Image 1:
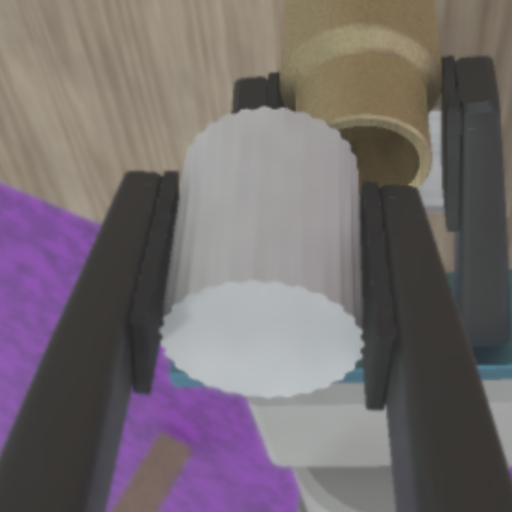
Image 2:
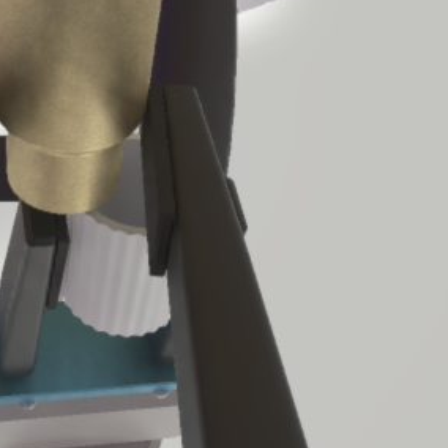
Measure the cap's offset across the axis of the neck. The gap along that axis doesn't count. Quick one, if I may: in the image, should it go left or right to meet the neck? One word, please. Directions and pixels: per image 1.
right
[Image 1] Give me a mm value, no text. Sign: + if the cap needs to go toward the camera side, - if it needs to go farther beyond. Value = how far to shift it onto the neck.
0.8
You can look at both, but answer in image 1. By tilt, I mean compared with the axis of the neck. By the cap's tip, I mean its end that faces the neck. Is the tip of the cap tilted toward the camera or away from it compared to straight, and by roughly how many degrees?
Away from the camera, 3°
